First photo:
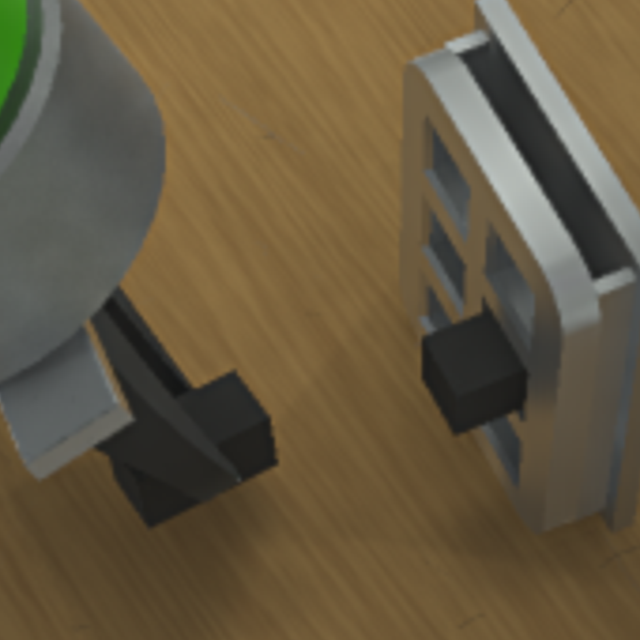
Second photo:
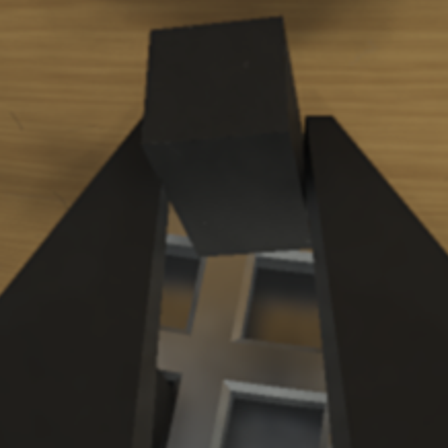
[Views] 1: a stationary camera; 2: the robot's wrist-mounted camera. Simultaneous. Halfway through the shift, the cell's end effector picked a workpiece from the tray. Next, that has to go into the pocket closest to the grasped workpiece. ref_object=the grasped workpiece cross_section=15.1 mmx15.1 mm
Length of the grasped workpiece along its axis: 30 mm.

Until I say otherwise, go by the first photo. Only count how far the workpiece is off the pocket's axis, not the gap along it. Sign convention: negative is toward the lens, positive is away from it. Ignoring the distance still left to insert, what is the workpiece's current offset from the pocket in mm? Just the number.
-3.7
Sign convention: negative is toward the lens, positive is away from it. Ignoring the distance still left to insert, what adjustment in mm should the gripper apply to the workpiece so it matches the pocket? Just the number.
3.7
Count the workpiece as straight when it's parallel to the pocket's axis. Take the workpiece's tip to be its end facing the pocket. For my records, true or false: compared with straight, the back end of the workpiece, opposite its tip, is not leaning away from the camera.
True
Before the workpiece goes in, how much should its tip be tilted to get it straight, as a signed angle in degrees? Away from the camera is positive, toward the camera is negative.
-3°
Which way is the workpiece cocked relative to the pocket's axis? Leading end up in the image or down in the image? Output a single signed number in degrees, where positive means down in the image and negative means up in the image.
-4
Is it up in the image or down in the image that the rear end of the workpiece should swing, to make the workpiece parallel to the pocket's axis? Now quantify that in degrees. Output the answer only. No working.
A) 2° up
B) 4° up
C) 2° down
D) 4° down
B
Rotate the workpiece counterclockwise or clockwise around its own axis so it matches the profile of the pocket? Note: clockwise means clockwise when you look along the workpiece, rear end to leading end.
clockwise
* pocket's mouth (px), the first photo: x=439, y=328
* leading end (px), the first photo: x=256, y=417
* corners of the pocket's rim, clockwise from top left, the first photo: x=422, y=275, x=458, y=337, x=456, y=380, x=421, y=318
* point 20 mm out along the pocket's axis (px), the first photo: x=352, y=363
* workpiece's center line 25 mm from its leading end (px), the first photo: x=147, y=470
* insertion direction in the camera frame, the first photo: [0.90, -0.36, 0.24]
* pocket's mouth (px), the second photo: x=293, y=299
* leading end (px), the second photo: x=254, y=203
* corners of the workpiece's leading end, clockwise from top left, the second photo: x=200, y=160, x=306, y=150, x=313, y=249, x=198, y=257
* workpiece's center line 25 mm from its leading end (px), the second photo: x=222, y=102
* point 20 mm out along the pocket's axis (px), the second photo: x=291, y=258
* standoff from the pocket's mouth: 43.3 mm
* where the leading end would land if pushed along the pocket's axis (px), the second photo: x=268, y=305
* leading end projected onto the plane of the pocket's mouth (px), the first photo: x=449, y=339
